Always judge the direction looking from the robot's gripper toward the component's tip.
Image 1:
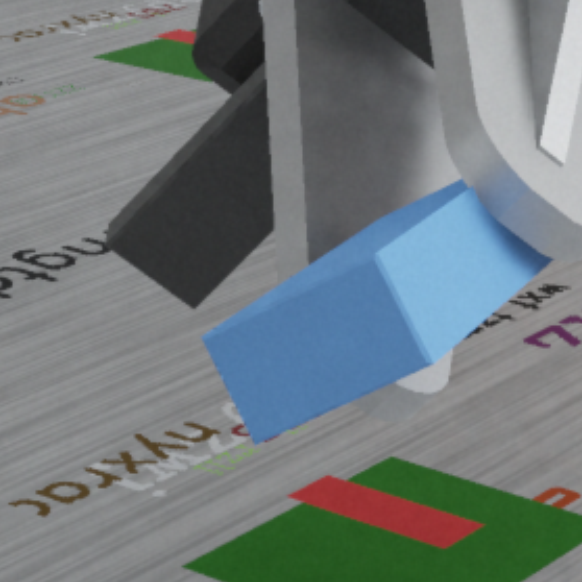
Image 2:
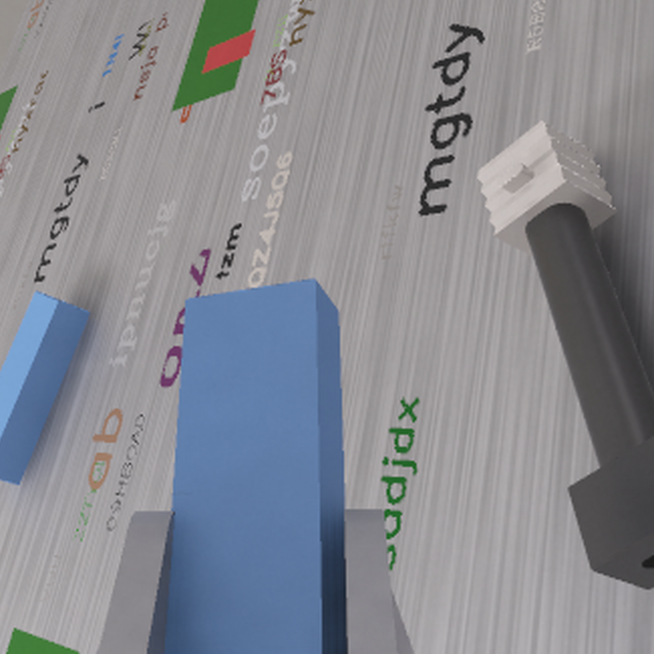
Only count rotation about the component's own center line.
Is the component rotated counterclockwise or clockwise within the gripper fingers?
Counterclockwise
